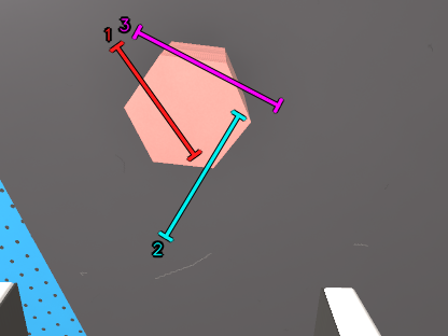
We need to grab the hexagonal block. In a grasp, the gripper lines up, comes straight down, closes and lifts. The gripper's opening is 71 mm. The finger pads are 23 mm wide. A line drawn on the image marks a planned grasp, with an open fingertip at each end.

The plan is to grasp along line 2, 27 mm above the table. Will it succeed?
No.
